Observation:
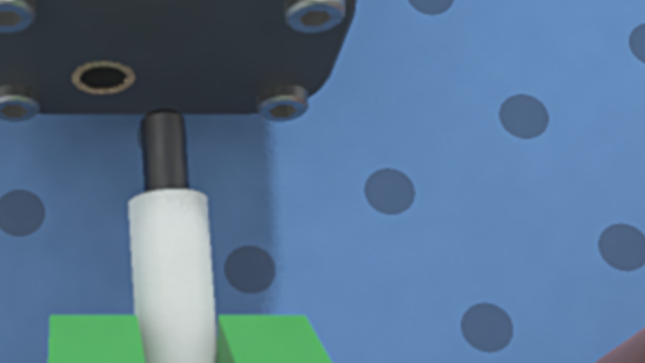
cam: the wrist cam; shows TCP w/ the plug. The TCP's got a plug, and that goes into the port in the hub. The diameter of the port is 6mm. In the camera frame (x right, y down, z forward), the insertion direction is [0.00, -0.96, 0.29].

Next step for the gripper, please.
Swing the plug's tail end 2 deg left and 7 deg closer to the camera, pivoting on its tip. Move the plug 7.2 mm left and 1.9 mm farther from the camera. Then guide it straight in.
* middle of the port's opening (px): [103, 77]
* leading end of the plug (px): [162, 114]
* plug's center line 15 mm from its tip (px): [169, 233]
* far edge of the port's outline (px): [103, 89]
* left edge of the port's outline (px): [79, 78]
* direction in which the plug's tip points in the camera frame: [-0.05, -0.98, 0.17]

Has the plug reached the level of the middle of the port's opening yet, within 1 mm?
no
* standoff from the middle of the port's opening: 6.4 mm
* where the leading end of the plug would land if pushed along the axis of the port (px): [161, 68]
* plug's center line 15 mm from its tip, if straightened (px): [164, 228]
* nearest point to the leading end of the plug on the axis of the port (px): [103, 123]
